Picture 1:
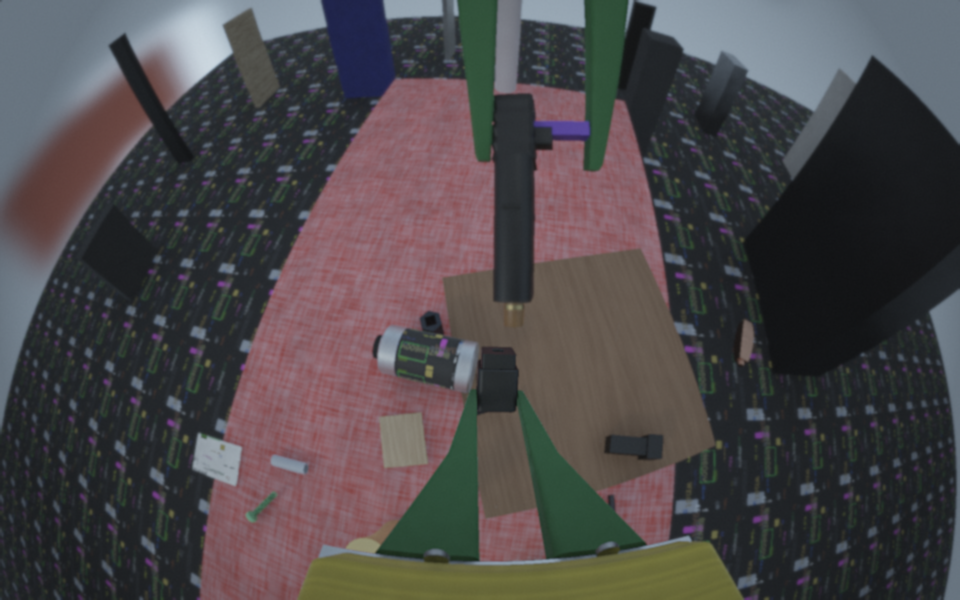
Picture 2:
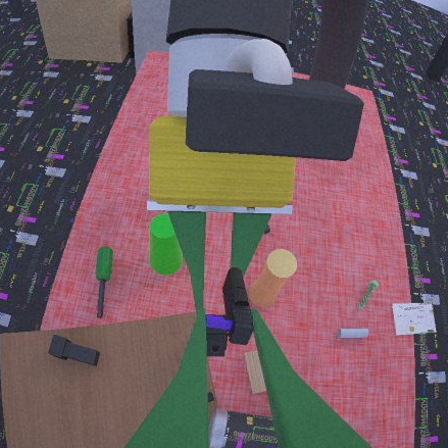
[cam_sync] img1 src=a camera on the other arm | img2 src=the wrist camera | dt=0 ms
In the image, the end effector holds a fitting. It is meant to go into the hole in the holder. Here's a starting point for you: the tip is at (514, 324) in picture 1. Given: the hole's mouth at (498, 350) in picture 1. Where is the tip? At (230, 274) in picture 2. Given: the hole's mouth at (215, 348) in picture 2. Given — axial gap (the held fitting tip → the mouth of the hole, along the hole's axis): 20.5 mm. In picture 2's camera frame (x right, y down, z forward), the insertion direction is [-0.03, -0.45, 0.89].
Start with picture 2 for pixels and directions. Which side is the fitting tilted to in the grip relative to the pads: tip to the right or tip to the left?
Left

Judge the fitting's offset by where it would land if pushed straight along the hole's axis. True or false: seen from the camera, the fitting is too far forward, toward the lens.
True

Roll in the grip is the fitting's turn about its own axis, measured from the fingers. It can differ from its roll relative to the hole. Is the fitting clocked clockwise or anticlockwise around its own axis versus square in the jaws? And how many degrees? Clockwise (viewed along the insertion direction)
Can't tell exactly from this view: somewhere between 39° clockwise and 1° clockwise. A closer look or another angle would help.

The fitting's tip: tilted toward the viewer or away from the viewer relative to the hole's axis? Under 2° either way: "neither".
Away

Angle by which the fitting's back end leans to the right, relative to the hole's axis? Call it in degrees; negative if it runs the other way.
2

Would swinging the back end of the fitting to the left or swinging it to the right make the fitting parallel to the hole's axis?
Left

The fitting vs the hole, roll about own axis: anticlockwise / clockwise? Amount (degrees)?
Unclear from this view: probably between 42° clockwise and 4° clockwise. I'd look again from closer, or from another side.
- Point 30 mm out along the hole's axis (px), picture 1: (501, 277)
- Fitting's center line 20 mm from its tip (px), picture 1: (515, 217)
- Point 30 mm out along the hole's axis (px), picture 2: (216, 385)
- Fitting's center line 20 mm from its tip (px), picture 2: (235, 300)
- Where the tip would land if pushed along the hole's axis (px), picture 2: (228, 251)
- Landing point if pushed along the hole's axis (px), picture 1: (507, 425)

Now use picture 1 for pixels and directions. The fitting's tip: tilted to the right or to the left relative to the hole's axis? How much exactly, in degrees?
Right, 2°
